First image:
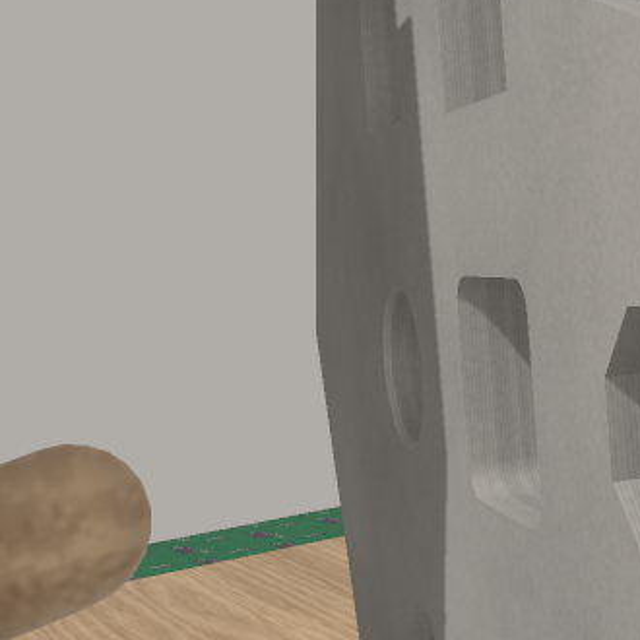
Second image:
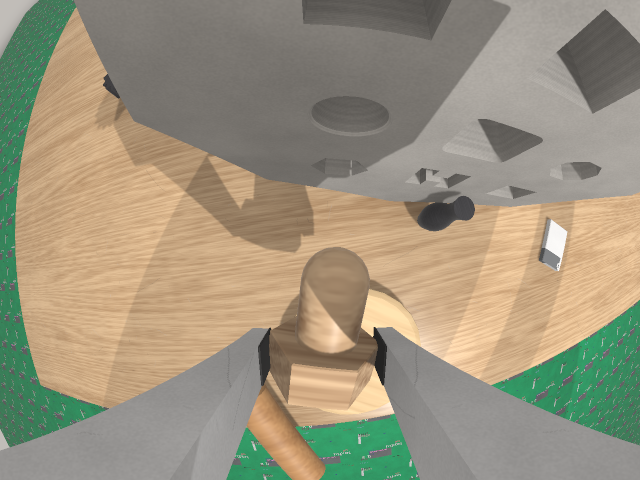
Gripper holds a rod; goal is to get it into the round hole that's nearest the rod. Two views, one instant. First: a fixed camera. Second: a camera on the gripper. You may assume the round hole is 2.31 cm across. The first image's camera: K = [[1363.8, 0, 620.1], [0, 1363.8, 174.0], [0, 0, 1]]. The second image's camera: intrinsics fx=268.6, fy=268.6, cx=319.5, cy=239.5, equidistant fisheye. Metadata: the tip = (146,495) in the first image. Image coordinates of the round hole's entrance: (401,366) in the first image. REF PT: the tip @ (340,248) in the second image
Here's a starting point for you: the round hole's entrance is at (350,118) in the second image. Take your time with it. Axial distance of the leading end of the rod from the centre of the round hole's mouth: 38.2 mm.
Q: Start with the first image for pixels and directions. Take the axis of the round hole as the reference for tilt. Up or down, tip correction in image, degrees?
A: Down 14°
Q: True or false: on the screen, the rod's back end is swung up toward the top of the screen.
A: False
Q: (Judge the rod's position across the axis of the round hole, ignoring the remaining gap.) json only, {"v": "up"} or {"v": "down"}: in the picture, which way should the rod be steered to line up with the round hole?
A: {"v": "up"}
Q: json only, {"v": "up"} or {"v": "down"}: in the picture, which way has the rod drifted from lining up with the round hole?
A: {"v": "down"}
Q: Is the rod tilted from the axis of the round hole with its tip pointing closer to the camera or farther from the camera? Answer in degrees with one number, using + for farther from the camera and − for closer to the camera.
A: -5
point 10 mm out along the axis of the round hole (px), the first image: (336,374)
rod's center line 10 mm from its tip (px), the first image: (74,523)
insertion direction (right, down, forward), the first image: [0.92, -0.06, 0.39]
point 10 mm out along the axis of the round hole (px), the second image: (348,149)
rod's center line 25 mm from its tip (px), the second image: (329,317)
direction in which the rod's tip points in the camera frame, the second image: [0.13, -0.97, -0.22]
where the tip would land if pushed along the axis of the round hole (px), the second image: (347,137)
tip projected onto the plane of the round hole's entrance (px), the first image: (409,458)
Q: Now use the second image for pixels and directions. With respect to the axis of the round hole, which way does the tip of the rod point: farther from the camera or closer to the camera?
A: closer
